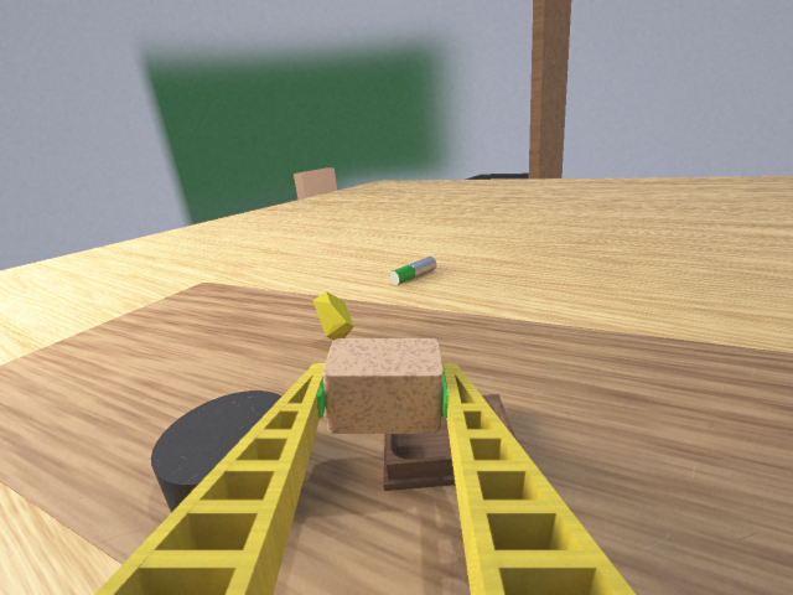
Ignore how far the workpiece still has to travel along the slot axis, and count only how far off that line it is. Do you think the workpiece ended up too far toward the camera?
Yes
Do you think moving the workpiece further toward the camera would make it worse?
Yes
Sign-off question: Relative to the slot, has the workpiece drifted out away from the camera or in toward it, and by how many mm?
In toward the camera, 13.1 mm
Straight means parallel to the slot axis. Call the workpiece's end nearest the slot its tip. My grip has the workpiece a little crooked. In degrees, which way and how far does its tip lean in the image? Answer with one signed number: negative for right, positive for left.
5°
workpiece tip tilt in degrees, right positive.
-5
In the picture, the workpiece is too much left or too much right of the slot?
Too much left
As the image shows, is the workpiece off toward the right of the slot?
No
